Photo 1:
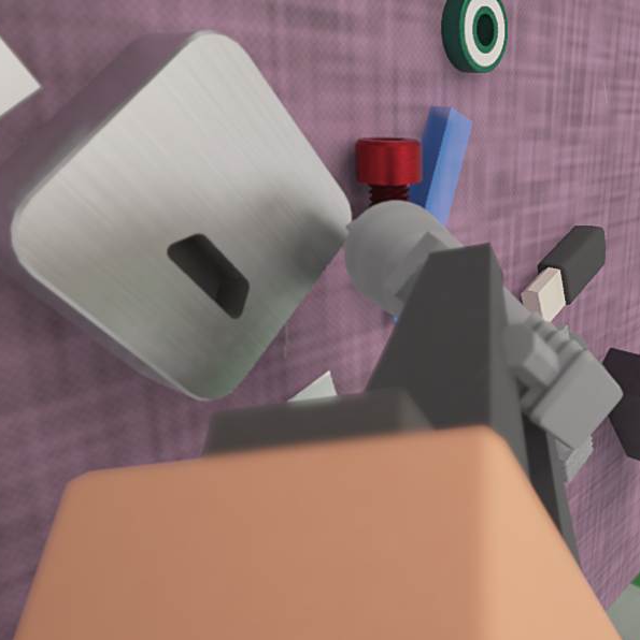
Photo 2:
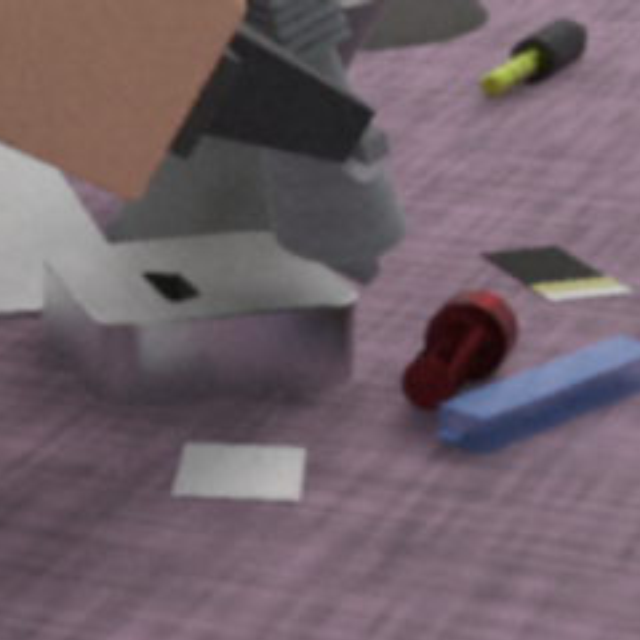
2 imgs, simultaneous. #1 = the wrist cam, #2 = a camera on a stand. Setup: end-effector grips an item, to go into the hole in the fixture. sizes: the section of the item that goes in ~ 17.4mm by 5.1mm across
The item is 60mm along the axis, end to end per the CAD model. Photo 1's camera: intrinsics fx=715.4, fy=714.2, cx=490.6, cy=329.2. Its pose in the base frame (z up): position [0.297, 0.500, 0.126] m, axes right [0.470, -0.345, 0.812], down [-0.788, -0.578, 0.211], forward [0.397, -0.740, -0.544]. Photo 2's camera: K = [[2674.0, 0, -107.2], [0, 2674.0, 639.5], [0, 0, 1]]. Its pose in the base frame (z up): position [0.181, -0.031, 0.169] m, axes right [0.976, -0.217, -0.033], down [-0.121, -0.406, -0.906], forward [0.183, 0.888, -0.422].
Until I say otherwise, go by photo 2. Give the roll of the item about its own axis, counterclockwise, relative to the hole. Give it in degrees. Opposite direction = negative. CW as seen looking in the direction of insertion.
12.8

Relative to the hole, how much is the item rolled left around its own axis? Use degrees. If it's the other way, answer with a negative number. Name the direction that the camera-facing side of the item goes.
-12.8

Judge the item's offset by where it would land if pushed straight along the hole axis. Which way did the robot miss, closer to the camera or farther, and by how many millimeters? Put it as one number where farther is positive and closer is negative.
-8.6 mm

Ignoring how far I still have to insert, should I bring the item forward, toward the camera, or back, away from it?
I should bring it back.

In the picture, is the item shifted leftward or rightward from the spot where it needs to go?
It's shifted rightward.

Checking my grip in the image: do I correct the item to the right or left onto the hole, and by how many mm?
Left, 32.4 mm

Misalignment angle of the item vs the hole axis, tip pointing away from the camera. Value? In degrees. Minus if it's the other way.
13.6
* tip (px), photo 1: [375, 237]
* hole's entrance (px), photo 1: [214, 273]
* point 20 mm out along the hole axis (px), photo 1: [289, 294]
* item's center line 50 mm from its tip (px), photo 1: [542, 373]
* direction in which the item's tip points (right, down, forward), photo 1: [-0.65, -0.53, 0.55]
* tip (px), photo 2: [350, 267]
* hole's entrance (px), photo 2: [172, 286]
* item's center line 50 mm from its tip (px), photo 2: [283, 23]
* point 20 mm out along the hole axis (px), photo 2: [173, 181]
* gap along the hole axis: 6.5 mm
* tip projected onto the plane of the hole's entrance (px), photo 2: [349, 301]
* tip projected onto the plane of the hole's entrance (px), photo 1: [353, 233]

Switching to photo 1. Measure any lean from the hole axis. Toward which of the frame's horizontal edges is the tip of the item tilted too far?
Toward the top edge

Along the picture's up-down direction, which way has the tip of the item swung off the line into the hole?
Upward

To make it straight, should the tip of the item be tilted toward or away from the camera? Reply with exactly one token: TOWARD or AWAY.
TOWARD

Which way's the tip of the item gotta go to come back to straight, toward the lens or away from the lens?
Toward
